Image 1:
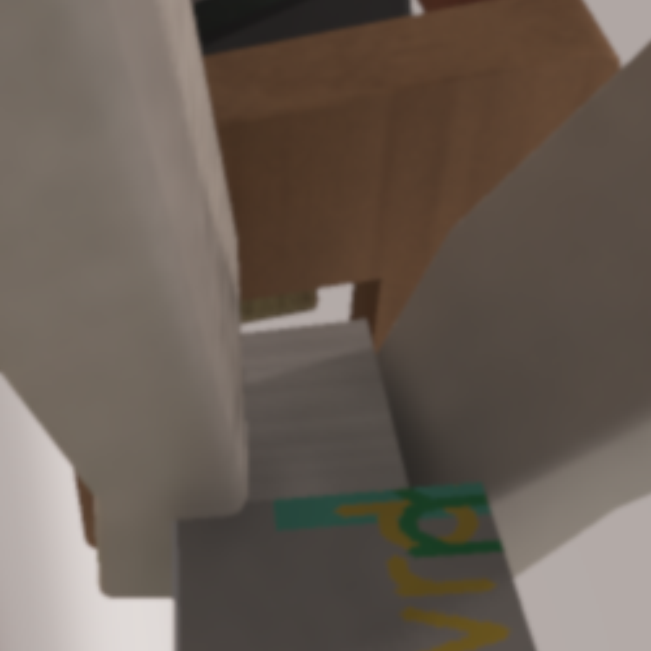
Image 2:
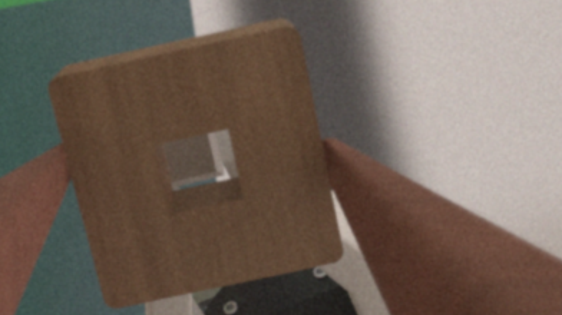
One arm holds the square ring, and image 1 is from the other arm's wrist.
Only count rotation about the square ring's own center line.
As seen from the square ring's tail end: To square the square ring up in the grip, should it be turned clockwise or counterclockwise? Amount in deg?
Clockwise, 11.6°
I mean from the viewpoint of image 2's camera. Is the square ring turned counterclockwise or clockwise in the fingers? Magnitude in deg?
Counterclockwise, 11.6°
